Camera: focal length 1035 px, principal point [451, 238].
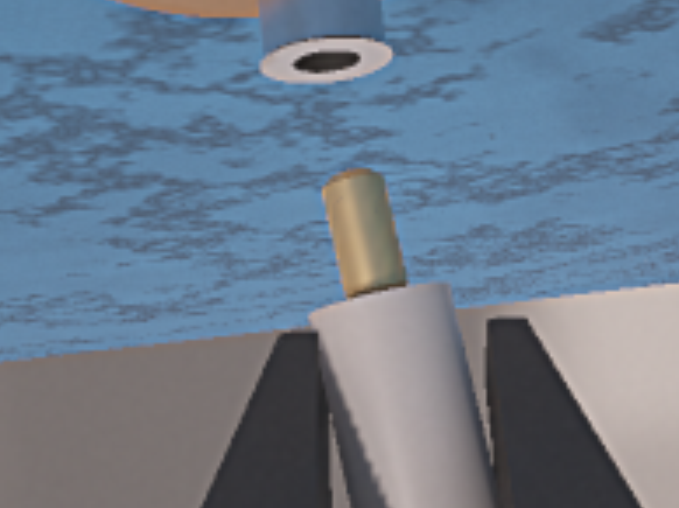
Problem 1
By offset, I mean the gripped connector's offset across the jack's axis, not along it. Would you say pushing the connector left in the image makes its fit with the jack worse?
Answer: No

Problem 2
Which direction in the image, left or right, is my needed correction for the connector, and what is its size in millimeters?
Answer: Left, 0.8 mm

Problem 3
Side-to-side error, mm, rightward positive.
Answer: 0.8 mm

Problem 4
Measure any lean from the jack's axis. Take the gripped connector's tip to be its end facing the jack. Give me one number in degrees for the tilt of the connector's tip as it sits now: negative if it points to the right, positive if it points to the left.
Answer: +6°

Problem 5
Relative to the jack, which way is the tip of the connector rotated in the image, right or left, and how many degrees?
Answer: Left, 6 degrees

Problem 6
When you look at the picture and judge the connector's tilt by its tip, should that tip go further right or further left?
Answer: The tip should go further right.

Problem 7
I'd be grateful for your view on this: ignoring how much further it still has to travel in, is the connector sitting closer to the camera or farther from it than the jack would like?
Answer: farther
